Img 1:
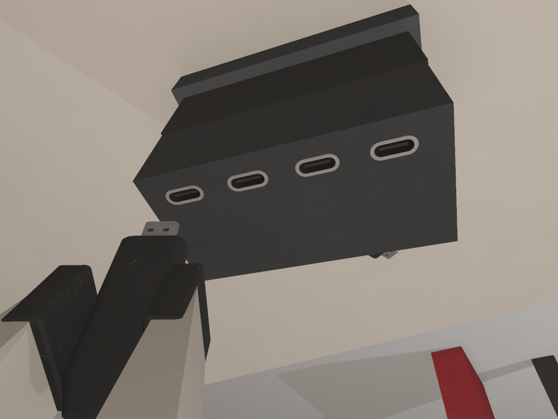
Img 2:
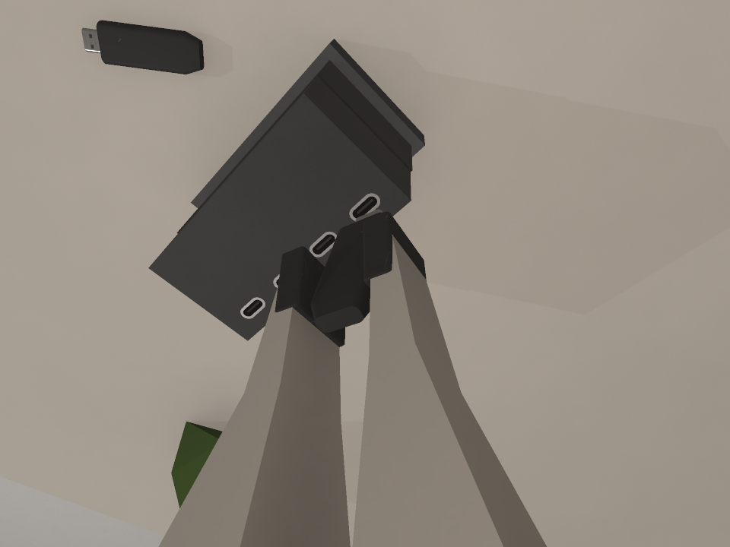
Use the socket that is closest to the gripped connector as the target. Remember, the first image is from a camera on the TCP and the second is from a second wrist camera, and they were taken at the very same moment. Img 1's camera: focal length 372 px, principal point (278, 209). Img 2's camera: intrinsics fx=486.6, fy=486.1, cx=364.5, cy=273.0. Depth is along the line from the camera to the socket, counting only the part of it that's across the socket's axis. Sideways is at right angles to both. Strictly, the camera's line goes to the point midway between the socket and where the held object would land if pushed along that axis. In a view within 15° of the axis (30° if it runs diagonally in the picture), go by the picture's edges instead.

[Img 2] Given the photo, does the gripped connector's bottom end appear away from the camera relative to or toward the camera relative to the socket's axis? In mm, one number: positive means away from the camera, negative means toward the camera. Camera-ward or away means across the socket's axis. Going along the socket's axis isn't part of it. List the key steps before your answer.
Img 2: tip at (369, 216), socket at (364, 207)
Img 1: tip at (162, 224), socket at (184, 195)
Let g be the gap along the axis, d the offset away from img 2's camera, and s the offset to the right in img 2
s ≈ 1.7 mm
In img 2 it looks 2.3 mm out along the axis: 0.42 g + 0.91 d - 0.01 s = 2.3
In img 1 it looks 8.7 mm out along the axis: 0.67 g - 0.74 d - 0.11 s = 8.7
Solving: g = 10.6 mm, d = -2.4 mm
So: -2.4

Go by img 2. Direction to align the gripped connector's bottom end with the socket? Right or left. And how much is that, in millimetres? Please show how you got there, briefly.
Tip at (369, 216), socket at (364, 207)
Gap along the axis ≈ 10.7 mm
Pushed straight in, it lands at (371, 201)
Its miss has a component of 5.8 px right
Scale that way ≈ 3.4 px/mm
Offset = 5.8 / 3.4 = 1.7 mm
So: Left, 1.7 mm

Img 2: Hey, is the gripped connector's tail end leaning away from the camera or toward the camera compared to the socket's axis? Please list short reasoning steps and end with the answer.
Tip at (369, 216)
30 mm back along its center line: (351, 278)
If it were straight, that would be at (361, 274)
The difference has a component of 5.4 px away from the camera
At about 3.77 px/mm, that's 5.4 / 3.77 = 1.4 mm
Its tail end leans asin(1.4 / 30) = 3° that way, so its tip points toward the camera
So: Away

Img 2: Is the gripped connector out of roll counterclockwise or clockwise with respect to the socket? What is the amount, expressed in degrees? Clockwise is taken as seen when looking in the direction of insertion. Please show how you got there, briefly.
Across its tip, its midline runs from (356, 222) to (382, 211)
Matched to the socket, that would run from (359, 225) to (379, 208)
So it's rolled about 17° clockwise
So: Clockwise, 17°

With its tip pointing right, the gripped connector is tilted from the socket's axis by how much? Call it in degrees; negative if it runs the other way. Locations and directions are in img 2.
4

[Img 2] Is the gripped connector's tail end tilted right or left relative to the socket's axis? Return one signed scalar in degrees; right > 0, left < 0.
-4

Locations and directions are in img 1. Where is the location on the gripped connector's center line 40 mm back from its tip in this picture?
(106, 388)

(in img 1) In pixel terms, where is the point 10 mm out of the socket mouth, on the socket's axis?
(173, 220)

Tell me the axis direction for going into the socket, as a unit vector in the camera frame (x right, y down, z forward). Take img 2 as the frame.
[0.07, -0.53, 0.85]

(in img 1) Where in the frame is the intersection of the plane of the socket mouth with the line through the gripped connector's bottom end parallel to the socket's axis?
(175, 197)

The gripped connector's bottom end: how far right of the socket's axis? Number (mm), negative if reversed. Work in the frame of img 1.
-2.0

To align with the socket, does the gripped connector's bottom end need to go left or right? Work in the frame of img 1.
Right
